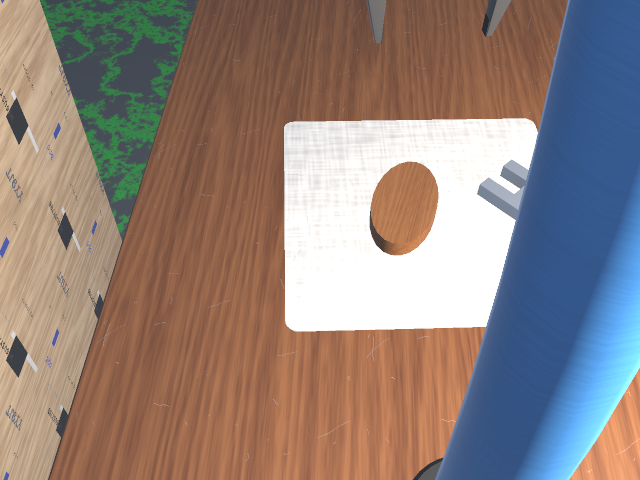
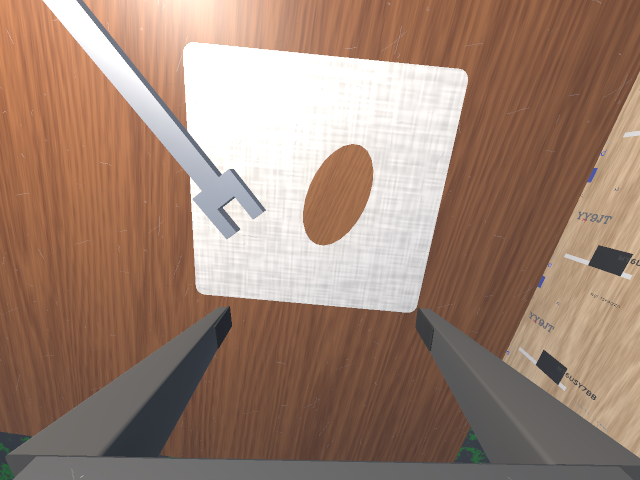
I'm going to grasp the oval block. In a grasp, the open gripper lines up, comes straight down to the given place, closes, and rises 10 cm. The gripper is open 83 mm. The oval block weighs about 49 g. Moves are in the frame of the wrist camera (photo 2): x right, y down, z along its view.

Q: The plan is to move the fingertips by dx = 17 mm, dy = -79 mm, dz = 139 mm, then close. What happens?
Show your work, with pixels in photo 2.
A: Open fingertips: (297, 196) and (377, 196)
Their height above the table: 7 mm
Way in: clear.
The fingers overlap it by 10 mm from their tips.
Width at the pads: 64 mm
Once gripped, the pads press on it about 10° from head-on.
Weight: about 49 g
Center of mass: (336, 196), 1 mm horizontally from the middle of where it's gripped
The pads can hold that.
Answer: It's held firmly, and lifts cleanly.

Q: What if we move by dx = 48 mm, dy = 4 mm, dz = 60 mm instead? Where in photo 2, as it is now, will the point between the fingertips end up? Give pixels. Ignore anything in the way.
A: (390, 295)

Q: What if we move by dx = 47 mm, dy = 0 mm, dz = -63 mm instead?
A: (585, 428)
